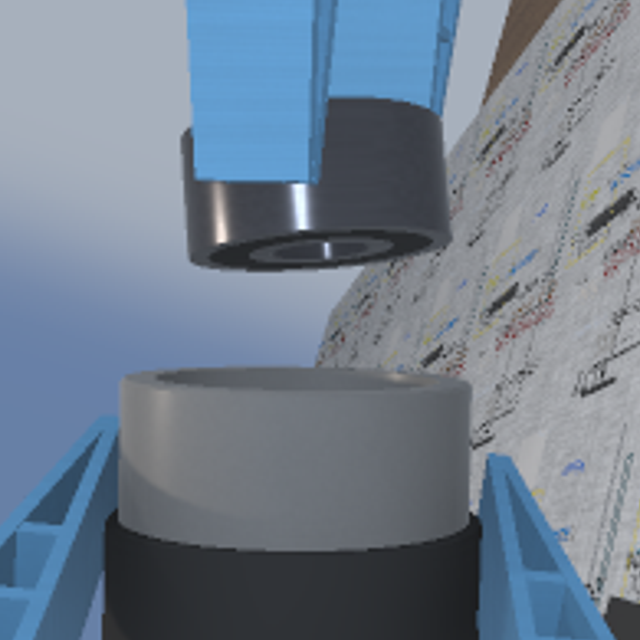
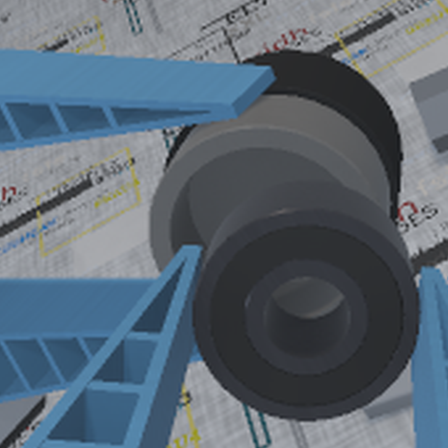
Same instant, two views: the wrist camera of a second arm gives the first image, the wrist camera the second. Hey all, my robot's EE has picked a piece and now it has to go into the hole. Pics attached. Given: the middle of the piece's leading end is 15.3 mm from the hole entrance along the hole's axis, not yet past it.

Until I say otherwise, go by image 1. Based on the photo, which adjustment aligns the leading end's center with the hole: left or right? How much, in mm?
left, 3 mm
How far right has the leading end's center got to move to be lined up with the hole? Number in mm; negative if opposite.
-3
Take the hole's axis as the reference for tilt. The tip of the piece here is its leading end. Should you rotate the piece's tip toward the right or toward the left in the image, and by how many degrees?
Toward the left, 6°
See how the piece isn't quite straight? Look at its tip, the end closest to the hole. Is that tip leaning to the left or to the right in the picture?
Right
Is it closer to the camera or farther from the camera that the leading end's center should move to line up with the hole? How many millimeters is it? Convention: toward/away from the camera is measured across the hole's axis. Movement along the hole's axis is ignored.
closer, 9 mm
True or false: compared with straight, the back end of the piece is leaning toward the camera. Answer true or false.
false
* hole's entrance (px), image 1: (297, 378)
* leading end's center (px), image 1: (321, 251)
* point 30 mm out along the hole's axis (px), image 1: (303, 124)
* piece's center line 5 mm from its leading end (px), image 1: (318, 211)
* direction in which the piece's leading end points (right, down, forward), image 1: [0.08, 0.99, -0.12]
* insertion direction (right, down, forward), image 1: [-0.02, 1.00, 0.01]
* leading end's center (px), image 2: (308, 280)
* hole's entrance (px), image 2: (266, 238)
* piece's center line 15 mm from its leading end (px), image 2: (307, 317)
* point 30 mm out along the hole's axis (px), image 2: (236, 329)
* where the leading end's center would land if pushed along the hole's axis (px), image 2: (318, 238)
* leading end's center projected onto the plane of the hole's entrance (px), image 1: (318, 373)
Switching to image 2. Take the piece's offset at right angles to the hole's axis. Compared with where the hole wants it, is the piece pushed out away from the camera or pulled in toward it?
Pulled in
